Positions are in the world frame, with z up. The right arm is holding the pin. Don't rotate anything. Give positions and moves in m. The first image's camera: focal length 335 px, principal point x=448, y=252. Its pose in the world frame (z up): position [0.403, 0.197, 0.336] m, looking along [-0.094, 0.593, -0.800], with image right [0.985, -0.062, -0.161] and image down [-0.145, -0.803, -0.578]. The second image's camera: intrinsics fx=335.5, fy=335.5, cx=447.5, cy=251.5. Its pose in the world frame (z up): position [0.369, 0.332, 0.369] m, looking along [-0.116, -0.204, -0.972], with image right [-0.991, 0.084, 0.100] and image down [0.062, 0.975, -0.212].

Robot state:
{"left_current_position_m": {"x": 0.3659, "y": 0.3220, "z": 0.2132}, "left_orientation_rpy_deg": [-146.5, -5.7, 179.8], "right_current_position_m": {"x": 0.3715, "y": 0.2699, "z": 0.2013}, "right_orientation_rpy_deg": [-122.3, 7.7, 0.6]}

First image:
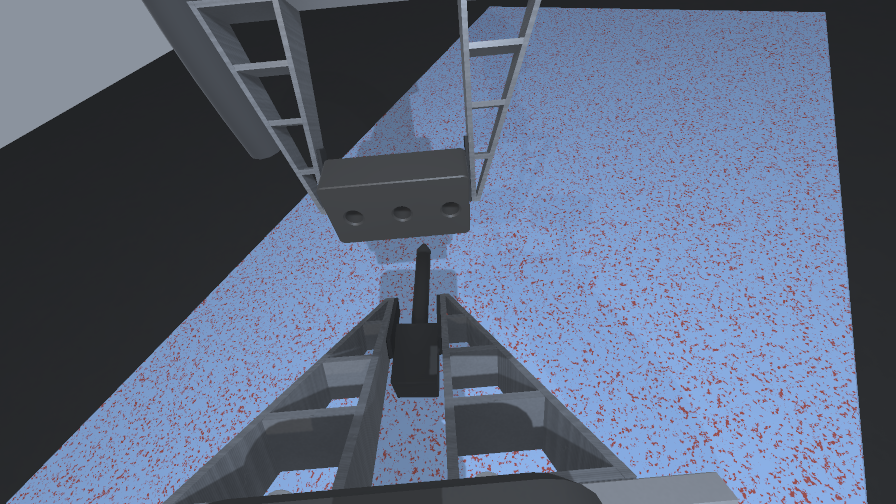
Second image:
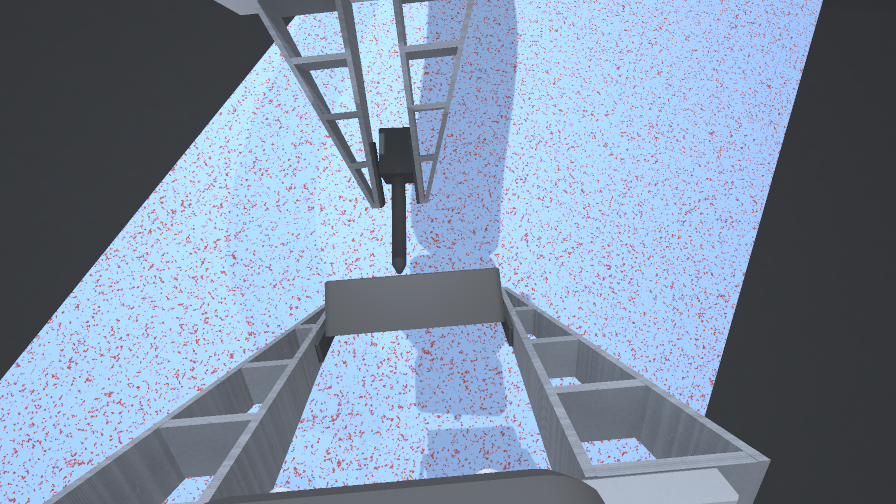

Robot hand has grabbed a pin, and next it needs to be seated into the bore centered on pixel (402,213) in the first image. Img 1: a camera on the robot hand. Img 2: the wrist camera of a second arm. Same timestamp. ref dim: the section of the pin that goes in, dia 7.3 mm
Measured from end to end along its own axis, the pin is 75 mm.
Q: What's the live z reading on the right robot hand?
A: 0.2013

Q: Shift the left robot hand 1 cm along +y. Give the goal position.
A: {"x": 0.3659, "y": 0.3320, "z": 0.2132}

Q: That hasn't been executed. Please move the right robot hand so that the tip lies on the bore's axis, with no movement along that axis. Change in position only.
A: {"x": -0.0065, "y": 0.0007, "z": 0.0197}

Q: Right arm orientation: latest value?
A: [-122.3, 7.7, 0.6]
